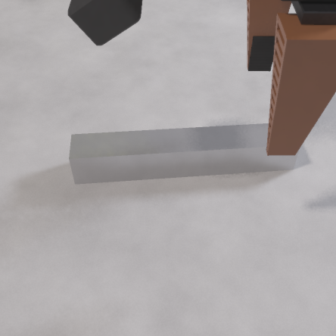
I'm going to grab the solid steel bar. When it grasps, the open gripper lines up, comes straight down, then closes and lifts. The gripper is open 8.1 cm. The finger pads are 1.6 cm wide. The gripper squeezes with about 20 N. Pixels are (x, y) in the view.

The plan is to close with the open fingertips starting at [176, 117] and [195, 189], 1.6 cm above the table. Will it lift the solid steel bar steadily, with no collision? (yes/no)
yes
